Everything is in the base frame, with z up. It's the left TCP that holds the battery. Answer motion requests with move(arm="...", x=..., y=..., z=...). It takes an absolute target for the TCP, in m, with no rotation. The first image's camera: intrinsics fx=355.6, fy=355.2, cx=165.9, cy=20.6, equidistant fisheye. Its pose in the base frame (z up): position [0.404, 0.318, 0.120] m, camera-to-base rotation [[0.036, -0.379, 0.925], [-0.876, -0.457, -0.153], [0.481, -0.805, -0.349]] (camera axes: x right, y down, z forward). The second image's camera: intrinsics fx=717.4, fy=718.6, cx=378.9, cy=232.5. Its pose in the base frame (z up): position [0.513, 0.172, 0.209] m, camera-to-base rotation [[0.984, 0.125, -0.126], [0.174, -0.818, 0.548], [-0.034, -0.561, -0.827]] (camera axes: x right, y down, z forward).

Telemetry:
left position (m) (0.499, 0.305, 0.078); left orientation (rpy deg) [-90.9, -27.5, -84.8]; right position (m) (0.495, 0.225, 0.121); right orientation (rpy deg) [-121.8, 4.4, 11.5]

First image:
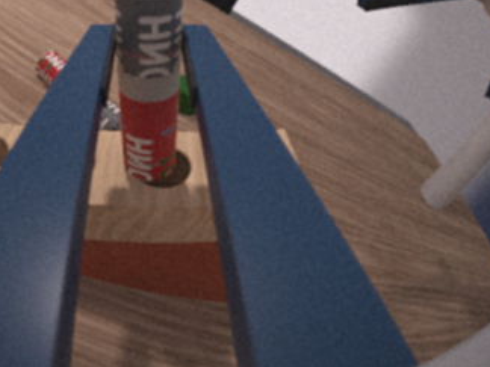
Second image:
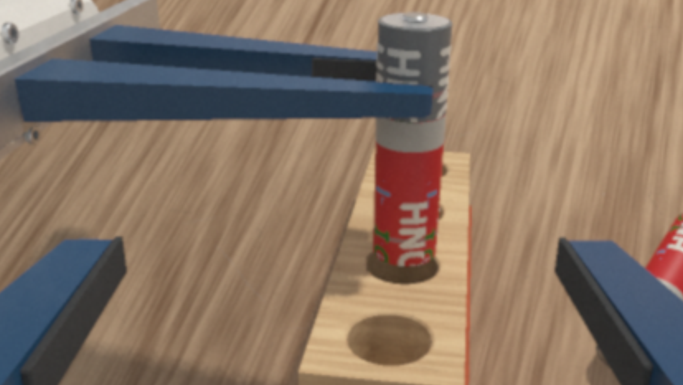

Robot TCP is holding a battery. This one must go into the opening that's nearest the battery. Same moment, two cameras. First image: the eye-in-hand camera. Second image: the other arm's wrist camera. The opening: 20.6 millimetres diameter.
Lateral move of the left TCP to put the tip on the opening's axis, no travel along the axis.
move(arm="left", x=0.499, y=0.301, z=0.080)
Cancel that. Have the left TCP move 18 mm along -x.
move(arm="left", x=0.481, y=0.305, z=0.078)
